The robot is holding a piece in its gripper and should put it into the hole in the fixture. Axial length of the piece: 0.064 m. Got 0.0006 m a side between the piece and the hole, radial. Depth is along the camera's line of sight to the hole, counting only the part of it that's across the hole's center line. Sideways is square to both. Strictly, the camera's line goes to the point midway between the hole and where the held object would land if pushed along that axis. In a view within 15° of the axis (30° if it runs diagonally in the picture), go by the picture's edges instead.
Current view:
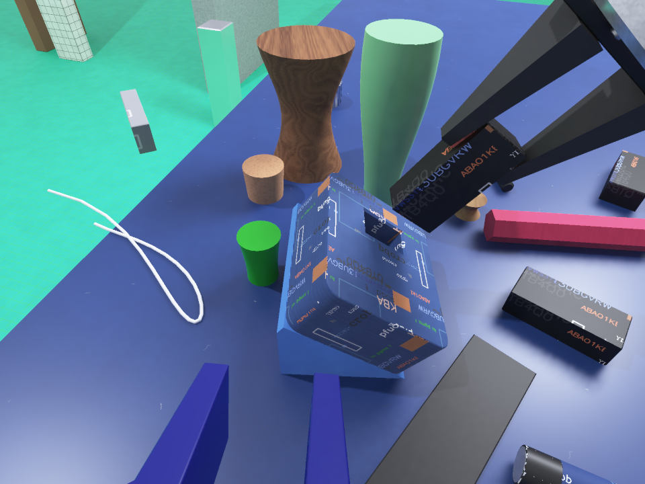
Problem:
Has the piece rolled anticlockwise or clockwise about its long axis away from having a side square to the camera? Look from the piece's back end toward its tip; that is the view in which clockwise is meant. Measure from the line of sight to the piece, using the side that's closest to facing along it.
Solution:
Anticlockwise
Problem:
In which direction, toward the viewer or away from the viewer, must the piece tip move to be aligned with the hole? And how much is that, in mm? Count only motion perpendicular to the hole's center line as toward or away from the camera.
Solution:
0.1 mm away
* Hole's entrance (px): (385, 231)
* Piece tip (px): (408, 211)
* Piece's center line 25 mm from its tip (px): (442, 182)
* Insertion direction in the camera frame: [-0.59, 0.57, 0.58]
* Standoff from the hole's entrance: 20.0 mm
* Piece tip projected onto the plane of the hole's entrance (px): (385, 231)
